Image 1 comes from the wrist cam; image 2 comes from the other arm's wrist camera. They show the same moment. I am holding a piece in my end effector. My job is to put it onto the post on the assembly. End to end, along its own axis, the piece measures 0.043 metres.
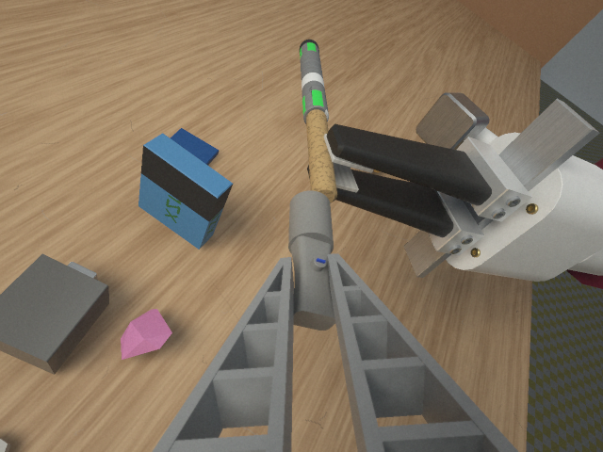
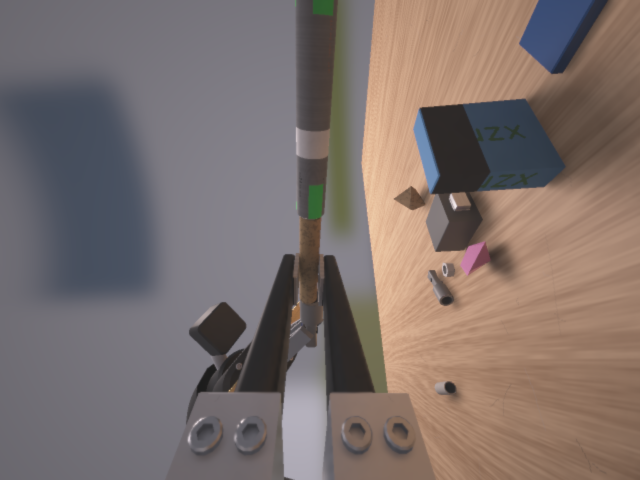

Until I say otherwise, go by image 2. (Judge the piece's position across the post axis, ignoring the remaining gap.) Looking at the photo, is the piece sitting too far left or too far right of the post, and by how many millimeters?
Too far right, 1.9 mm
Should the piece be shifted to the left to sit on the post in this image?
Yes
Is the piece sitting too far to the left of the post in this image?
No
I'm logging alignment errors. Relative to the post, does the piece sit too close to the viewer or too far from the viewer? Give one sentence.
It sits too far from the viewer.
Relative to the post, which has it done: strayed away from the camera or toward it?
away
